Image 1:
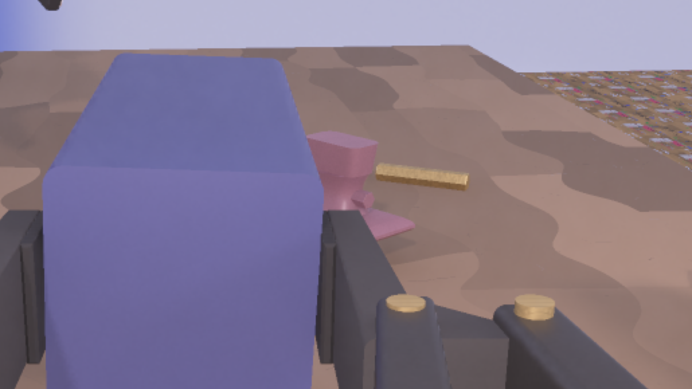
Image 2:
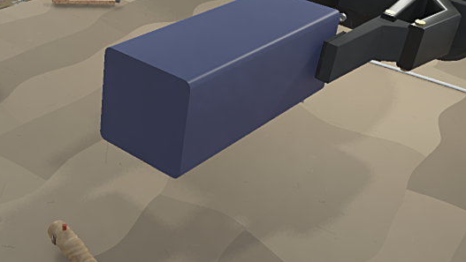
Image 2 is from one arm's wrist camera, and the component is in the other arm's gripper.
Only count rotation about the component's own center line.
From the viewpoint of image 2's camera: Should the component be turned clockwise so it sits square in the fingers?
yes
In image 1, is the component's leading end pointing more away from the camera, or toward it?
away
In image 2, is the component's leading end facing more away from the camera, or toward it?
toward
